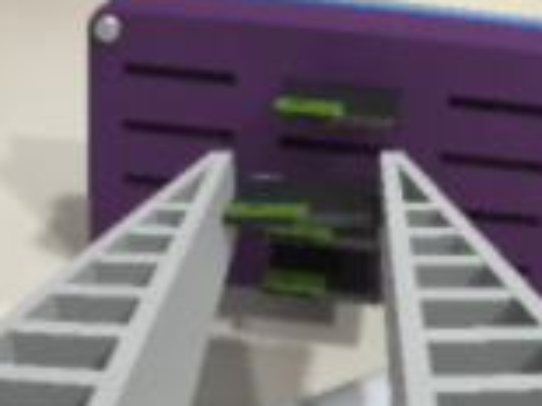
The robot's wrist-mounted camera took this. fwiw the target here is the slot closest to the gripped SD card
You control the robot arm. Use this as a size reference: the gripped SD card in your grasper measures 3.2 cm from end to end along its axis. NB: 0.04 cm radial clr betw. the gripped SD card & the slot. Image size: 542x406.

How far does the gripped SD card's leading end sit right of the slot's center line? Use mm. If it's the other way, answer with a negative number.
-3.4
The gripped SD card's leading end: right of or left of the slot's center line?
left
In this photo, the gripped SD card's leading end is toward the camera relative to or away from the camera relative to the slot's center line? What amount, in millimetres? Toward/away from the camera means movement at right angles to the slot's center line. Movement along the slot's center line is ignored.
toward, 1.9 mm
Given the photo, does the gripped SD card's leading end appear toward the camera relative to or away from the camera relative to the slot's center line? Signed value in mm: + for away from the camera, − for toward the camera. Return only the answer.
-1.9
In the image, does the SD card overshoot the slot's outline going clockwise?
No.
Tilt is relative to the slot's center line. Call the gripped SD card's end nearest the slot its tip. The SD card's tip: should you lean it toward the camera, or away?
toward
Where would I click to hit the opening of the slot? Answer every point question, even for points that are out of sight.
(336, 147)
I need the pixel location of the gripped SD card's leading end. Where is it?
(313, 180)
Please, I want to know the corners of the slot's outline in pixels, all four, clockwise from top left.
(279, 135), (394, 147), (392, 159), (278, 147)
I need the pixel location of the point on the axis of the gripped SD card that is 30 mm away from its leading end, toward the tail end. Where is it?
(302, 217)
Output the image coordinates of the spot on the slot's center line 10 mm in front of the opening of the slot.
(333, 164)
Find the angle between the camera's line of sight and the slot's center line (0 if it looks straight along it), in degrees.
21°
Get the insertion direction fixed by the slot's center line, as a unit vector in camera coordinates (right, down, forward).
[0.03, -0.34, 0.94]
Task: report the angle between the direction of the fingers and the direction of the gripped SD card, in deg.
10°
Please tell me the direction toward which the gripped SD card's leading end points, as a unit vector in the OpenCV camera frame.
[0.01, -0.15, 0.99]
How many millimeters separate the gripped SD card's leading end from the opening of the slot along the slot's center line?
24.1 mm
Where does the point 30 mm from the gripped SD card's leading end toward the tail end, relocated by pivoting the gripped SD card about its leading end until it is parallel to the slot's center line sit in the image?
(299, 254)
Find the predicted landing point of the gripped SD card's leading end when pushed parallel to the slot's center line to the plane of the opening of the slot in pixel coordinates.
(321, 136)
